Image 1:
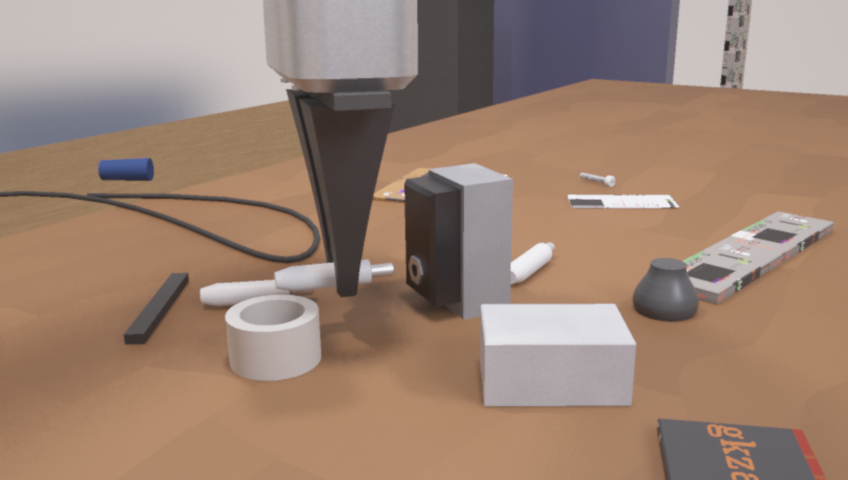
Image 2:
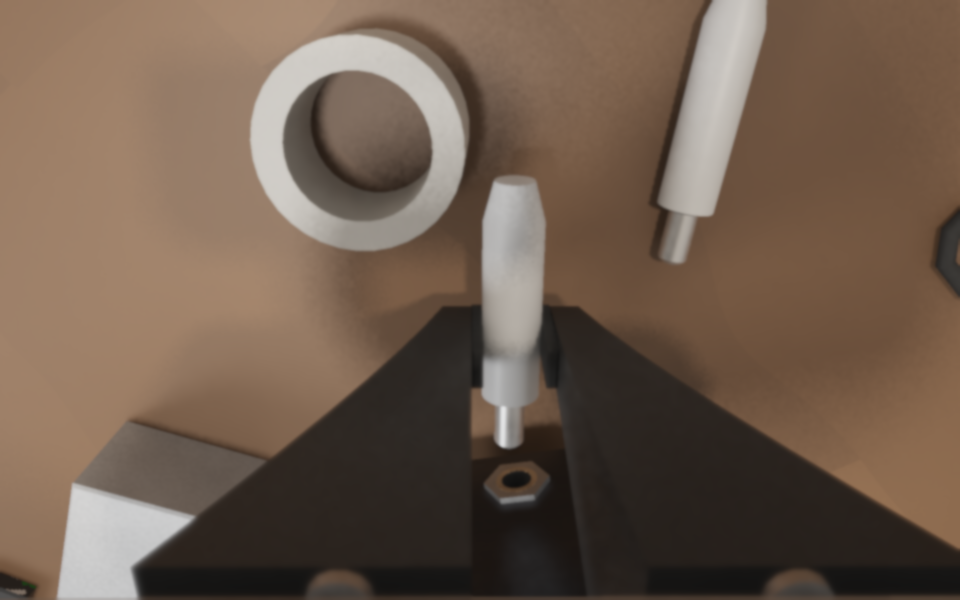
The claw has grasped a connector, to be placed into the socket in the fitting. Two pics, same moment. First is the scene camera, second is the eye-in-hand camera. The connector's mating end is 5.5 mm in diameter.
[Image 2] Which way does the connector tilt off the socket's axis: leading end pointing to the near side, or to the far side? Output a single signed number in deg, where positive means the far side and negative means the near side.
2
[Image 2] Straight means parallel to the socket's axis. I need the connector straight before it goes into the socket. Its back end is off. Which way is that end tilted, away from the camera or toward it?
Toward the camera.
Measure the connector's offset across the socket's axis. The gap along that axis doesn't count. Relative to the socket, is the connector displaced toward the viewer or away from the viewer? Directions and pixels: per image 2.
Toward the viewer
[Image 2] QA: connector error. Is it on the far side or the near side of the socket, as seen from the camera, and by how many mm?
Near side, 2.4 mm
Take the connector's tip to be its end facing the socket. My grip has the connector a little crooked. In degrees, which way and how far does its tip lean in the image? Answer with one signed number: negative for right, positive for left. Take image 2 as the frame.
9°
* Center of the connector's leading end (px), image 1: (393, 269)
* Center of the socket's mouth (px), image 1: (414, 270)
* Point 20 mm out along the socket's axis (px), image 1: (372, 278)
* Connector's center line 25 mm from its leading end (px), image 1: (336, 274)
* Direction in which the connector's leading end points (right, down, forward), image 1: [0.96, -0.08, 0.27]
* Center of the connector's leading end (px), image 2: (508, 442)
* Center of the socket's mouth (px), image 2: (516, 479)
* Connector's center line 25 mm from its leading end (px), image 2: (511, 324)
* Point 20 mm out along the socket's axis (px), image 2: (501, 392)
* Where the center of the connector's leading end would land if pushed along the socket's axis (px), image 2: (516, 486)
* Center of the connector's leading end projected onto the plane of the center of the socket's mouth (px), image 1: (414, 265)
